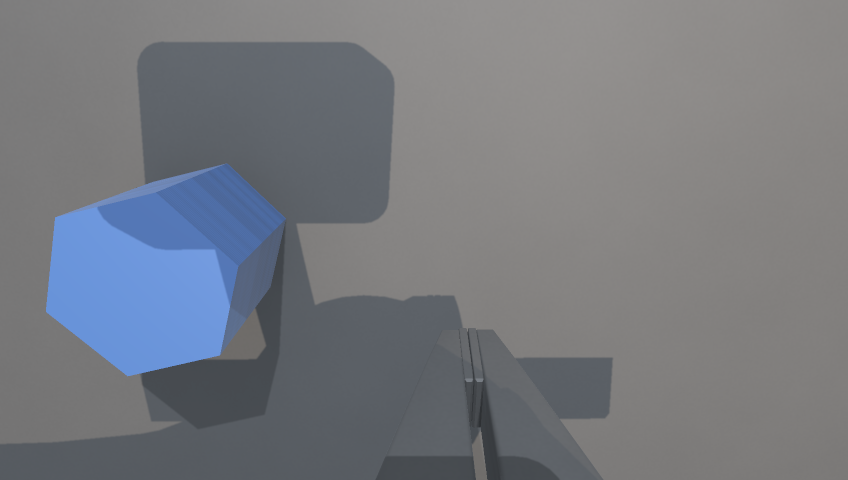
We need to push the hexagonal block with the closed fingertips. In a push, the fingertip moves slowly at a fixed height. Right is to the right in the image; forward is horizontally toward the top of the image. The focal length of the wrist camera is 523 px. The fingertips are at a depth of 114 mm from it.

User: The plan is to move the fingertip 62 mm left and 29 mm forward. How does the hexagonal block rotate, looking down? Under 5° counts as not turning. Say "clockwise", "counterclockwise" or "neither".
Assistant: counterclockwise

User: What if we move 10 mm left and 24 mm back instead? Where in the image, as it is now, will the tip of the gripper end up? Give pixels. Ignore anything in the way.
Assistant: (420, 443)

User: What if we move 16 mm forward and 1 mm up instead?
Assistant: (468, 285)
